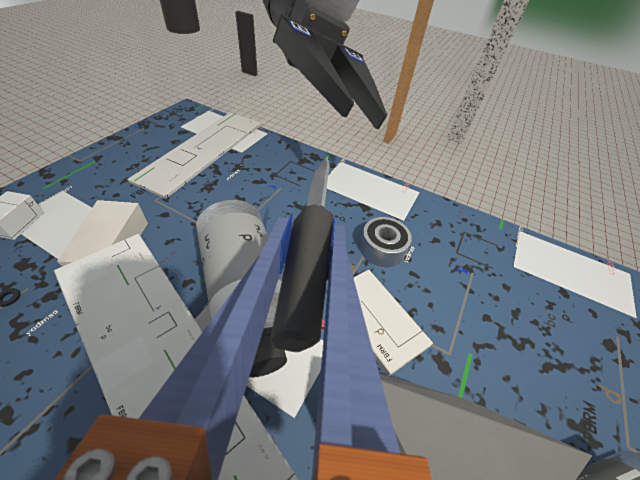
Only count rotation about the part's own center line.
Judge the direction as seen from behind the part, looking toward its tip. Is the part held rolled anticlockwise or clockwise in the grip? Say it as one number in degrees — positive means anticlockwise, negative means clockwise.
-25
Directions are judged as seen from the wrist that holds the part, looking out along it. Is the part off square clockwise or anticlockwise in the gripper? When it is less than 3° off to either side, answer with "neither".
clockwise
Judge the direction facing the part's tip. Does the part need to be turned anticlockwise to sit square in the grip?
no
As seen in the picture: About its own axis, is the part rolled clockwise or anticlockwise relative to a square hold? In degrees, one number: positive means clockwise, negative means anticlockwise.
25
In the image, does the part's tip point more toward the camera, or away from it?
away
